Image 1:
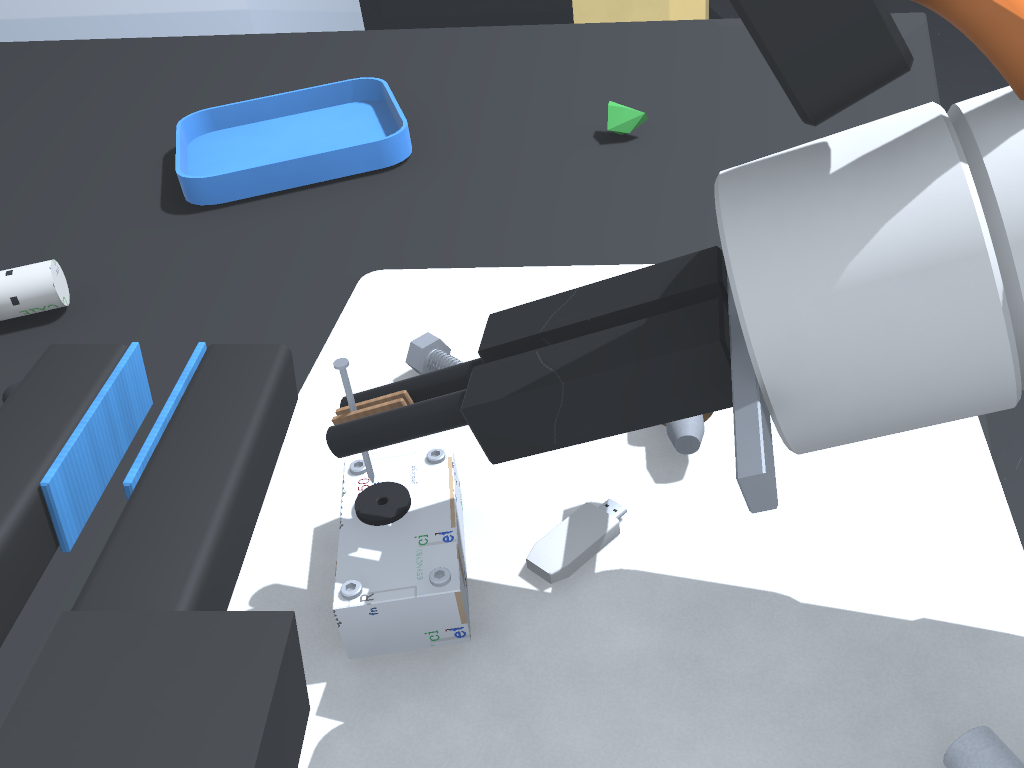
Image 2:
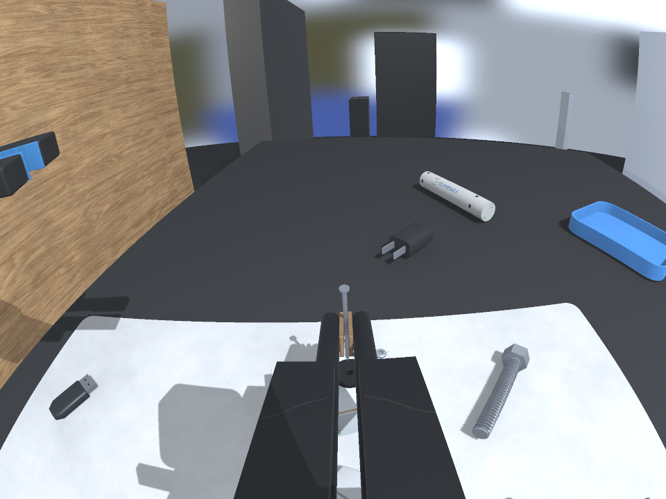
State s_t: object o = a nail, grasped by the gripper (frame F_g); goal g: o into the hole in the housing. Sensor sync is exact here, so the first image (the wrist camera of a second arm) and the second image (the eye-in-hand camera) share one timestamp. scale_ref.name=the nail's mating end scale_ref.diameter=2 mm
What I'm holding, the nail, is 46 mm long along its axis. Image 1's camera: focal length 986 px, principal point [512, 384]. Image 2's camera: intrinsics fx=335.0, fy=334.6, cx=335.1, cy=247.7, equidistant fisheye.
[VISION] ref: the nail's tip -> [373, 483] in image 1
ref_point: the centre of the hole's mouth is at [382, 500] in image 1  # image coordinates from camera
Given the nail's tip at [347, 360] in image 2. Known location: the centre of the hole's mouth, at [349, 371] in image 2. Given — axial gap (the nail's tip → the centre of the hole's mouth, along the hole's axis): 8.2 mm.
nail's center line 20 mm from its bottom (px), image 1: [359, 433]
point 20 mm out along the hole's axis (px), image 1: [369, 452]
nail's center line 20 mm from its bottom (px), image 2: [346, 332]
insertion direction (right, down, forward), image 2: [0.05, 0.86, 0.51]
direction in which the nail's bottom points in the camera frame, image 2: [0.05, 0.86, 0.51]
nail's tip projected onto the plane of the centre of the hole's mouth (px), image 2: [348, 370]
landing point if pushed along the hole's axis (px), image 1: [378, 502]
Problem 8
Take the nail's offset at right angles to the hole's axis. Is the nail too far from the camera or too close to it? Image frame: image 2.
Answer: Too far from the camera, by 1.0 mm.
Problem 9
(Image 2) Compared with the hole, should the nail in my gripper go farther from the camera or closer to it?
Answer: It should go closer to the camera.
